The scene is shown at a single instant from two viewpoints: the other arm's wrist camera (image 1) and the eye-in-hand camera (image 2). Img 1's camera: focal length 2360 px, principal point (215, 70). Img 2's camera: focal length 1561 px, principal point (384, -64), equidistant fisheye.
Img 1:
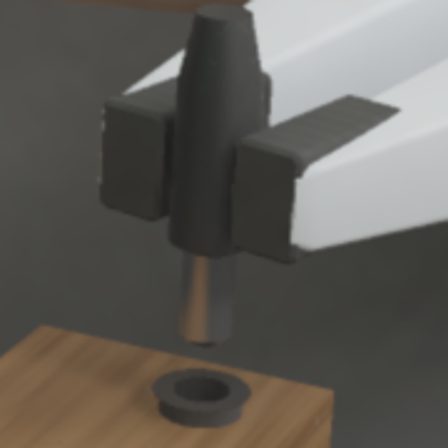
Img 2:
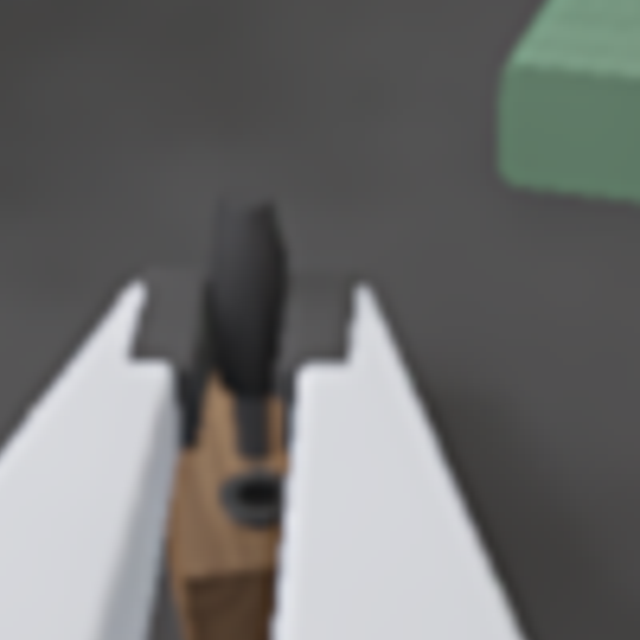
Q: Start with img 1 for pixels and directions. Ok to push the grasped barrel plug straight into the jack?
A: Yes. It's lined up and straight, so push it straight in.
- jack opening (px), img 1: (201, 389)
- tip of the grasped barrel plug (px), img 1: (204, 339)
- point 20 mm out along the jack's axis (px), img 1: (212, 209)
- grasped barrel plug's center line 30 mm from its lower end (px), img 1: (221, 61)
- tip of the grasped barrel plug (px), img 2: (256, 455)
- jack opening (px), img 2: (258, 493)
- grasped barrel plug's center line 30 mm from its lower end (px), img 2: (246, 237)
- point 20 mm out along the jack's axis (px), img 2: (252, 357)
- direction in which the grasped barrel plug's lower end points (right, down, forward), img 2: [0.00, 0.95, 0.30]
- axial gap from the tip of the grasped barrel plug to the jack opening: 6 mm
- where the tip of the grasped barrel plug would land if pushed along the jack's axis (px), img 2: (258, 493)
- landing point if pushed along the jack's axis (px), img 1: (201, 390)
